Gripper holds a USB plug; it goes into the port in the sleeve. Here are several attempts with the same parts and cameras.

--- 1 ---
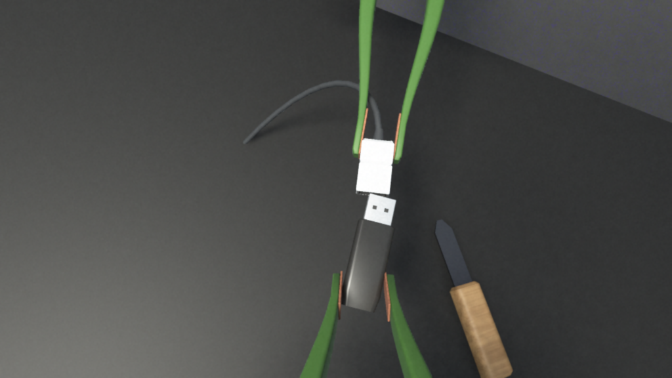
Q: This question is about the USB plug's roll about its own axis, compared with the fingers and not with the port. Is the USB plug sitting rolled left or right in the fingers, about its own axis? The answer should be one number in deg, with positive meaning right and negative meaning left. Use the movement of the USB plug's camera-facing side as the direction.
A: 7

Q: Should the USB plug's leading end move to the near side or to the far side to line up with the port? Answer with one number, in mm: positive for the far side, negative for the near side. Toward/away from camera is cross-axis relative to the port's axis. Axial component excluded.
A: 0.7

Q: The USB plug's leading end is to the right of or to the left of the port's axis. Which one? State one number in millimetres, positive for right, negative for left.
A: 4.6

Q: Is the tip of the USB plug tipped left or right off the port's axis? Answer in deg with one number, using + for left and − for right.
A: -6

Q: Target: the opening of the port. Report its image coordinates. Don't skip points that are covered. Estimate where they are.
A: (372,194)

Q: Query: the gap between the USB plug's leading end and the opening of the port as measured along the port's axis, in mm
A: 1.4

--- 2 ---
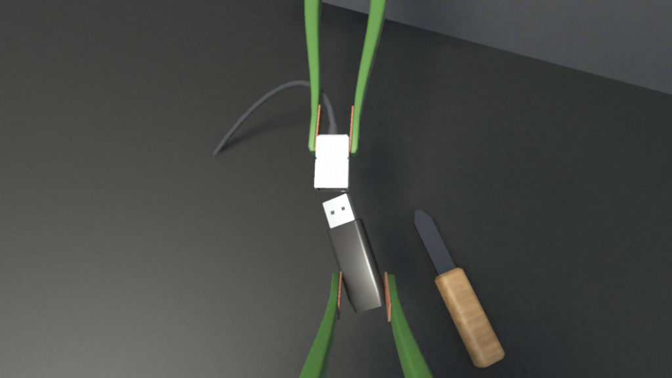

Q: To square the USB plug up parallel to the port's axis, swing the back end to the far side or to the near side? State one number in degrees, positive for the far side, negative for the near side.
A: -3

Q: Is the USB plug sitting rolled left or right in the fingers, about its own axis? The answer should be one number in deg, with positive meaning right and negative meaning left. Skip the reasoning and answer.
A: -22

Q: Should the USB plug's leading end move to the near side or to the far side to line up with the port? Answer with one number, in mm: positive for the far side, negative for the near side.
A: 0.8

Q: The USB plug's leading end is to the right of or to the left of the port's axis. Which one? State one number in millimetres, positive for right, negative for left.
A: 2.0

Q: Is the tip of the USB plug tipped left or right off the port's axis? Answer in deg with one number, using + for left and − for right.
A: 19

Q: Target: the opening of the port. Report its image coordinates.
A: (331,189)

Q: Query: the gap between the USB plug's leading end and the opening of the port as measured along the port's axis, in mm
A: 4.3

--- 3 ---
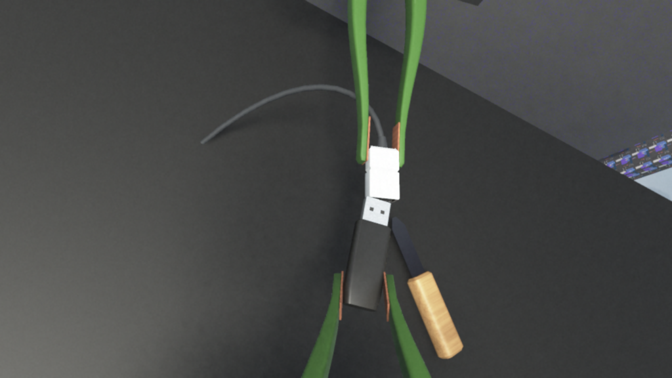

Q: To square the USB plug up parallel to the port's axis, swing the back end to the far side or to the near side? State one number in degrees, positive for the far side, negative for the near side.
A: 11

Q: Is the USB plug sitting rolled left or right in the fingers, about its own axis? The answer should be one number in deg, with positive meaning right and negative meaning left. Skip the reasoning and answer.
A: 17

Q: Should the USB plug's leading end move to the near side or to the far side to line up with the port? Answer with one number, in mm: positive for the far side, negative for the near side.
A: 3.5

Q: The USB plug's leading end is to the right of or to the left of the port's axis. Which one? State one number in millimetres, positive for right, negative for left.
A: -2.3

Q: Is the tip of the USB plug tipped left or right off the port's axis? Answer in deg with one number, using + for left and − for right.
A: -9

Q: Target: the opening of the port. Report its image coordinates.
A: (382,199)

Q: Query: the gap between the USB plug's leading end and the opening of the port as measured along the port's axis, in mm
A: 1.6

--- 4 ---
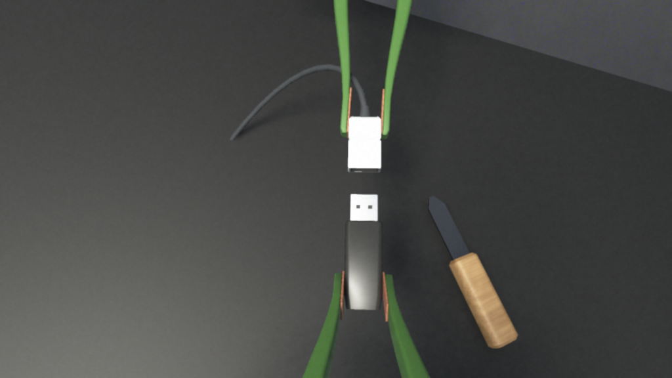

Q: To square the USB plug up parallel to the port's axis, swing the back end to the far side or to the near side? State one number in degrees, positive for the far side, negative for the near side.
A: 0

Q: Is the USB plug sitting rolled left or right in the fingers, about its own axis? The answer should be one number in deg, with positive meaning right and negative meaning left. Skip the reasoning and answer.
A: 0

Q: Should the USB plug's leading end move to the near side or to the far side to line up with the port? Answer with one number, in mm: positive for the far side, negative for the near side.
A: 0.0

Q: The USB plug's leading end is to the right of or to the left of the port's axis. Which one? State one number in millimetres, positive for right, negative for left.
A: 0.0

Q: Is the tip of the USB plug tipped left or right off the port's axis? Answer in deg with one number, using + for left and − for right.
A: 0

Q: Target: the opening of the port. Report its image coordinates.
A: (364,170)

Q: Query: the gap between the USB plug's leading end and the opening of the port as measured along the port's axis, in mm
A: 12.0

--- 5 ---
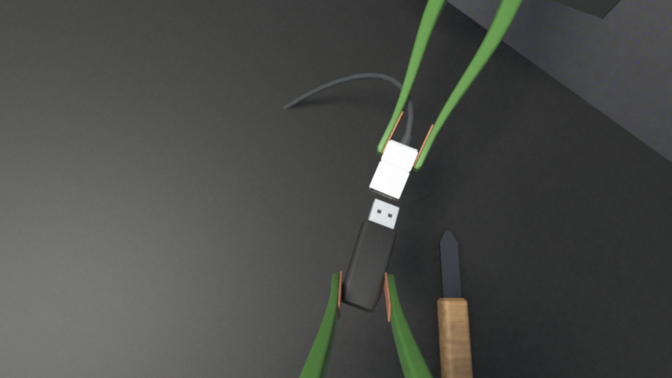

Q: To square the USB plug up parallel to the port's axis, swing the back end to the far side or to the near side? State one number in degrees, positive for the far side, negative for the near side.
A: 17

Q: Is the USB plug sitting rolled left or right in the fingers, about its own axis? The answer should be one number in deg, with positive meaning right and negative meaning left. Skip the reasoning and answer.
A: 13

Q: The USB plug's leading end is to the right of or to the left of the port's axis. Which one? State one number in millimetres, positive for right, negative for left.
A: 3.0

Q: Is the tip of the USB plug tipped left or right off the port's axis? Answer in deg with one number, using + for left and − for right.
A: 5

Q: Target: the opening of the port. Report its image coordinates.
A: (383,194)

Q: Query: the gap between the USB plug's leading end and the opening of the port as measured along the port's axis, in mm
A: 4.2

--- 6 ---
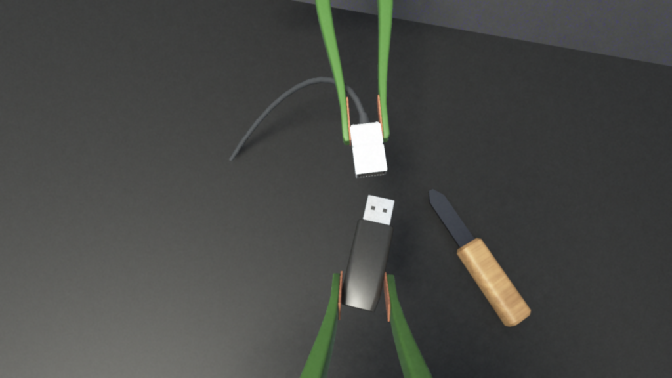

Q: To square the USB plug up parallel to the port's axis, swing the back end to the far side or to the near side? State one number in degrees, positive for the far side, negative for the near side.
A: 7

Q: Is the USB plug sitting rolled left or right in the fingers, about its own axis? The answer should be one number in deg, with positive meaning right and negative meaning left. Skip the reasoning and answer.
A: 0

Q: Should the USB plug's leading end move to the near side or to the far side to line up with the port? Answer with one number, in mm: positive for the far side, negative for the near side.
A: 5.4

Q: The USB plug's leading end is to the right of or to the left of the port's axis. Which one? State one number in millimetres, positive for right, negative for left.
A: 2.8

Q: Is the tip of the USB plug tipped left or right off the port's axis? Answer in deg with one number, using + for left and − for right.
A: -19

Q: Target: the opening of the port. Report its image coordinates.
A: (371,174)

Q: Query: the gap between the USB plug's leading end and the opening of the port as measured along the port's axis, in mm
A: 14.0

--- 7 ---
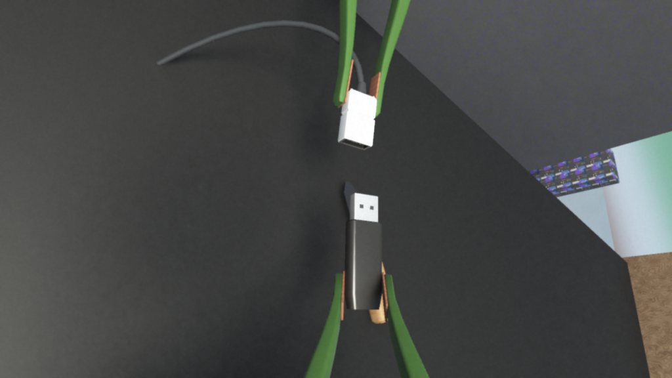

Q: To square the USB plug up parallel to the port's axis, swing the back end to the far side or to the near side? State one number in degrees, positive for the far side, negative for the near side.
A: 0

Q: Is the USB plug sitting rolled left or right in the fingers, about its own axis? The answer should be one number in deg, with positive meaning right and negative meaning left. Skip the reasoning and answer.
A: 29

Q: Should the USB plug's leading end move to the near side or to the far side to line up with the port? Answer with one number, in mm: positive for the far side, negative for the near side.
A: -0.3

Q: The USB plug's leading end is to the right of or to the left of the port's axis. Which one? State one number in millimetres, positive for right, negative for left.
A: 6.7

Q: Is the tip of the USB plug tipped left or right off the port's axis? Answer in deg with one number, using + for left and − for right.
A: 5

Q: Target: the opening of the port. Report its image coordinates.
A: (354,144)

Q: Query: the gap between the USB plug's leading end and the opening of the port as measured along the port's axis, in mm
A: 23.9

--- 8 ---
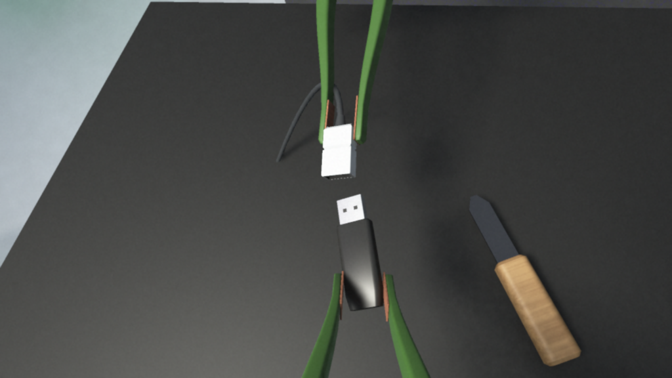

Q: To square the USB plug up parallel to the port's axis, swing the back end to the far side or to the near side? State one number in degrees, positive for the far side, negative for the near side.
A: 5

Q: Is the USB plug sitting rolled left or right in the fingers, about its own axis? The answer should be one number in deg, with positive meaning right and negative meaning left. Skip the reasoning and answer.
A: -23

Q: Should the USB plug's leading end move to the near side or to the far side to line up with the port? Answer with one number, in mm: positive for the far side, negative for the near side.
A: 2.1

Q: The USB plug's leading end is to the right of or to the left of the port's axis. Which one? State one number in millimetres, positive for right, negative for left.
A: 5.9

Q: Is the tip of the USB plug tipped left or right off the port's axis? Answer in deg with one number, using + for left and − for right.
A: 10

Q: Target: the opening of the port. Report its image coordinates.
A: (338,176)

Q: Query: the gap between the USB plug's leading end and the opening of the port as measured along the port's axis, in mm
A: 10.9
